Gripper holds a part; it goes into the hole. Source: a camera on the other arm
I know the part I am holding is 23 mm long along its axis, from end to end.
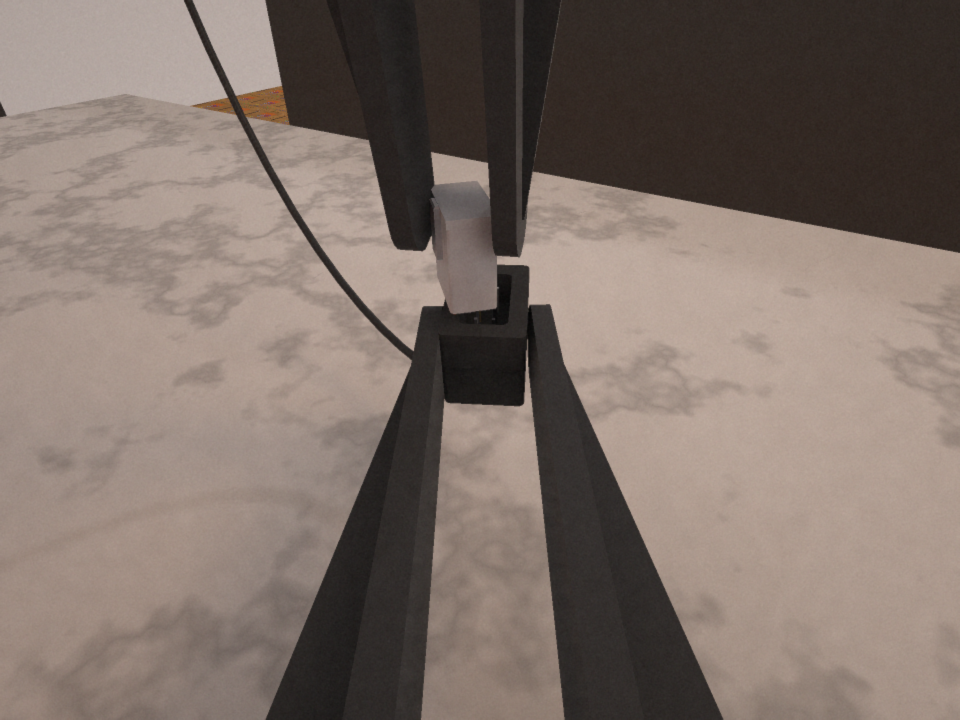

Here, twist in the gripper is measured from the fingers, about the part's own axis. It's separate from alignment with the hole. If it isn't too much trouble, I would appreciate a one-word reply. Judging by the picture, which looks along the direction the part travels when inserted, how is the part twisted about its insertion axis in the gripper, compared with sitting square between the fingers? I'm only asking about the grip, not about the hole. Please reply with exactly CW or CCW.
CCW
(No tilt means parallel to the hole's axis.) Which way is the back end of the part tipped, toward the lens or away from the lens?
Away from the lens
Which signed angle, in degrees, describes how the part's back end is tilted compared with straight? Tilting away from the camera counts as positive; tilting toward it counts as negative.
+6°
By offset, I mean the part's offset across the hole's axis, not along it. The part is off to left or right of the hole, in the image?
Left
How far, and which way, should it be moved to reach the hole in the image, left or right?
5.0 mm right
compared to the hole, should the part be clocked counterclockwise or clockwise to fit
clockwise
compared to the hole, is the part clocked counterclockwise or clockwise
counterclockwise
